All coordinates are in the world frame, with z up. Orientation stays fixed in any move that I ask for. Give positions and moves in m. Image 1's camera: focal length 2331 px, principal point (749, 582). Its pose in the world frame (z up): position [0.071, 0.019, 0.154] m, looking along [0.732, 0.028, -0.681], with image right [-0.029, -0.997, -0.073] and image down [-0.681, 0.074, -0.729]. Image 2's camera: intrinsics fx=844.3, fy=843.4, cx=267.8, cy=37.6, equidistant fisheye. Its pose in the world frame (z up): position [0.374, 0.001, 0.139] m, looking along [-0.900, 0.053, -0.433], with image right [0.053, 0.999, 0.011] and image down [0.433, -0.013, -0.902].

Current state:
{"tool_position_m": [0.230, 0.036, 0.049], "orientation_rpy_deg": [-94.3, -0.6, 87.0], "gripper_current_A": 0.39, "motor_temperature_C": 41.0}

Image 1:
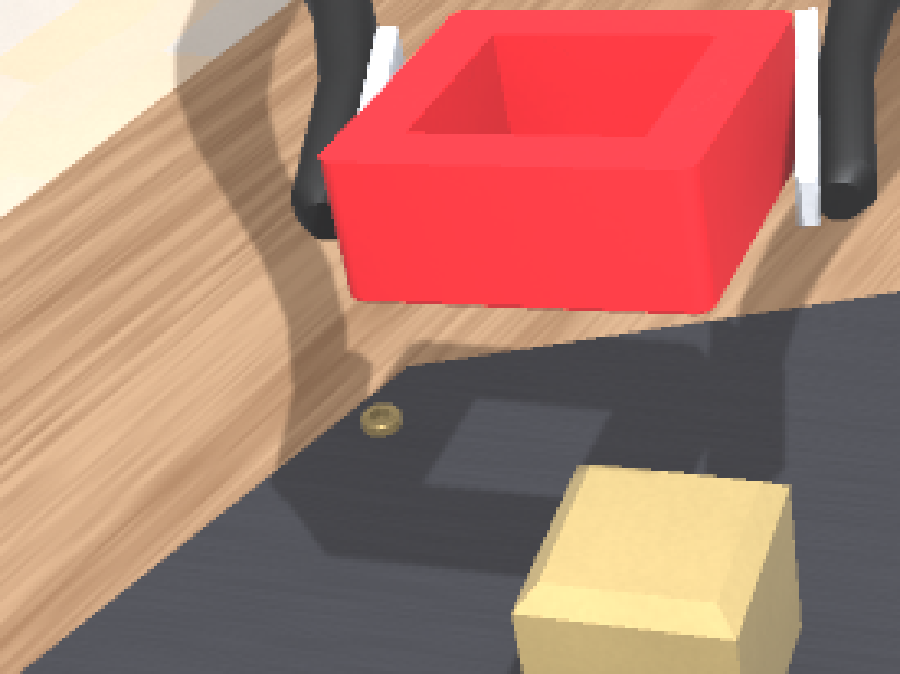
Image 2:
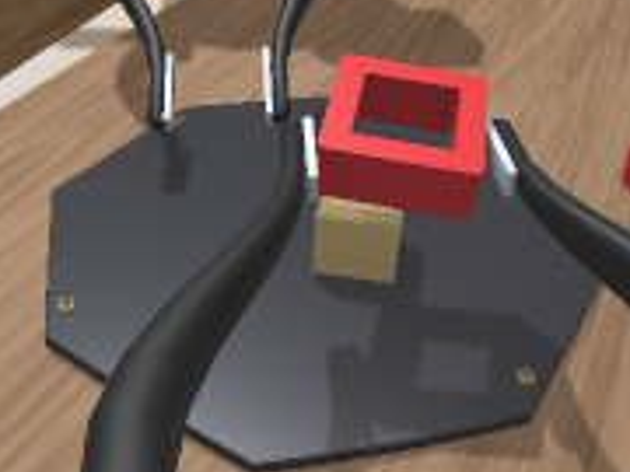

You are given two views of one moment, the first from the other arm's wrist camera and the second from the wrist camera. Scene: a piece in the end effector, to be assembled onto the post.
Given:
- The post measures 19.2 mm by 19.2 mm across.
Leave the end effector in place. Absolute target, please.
[0.230, 0.036, 0.049]
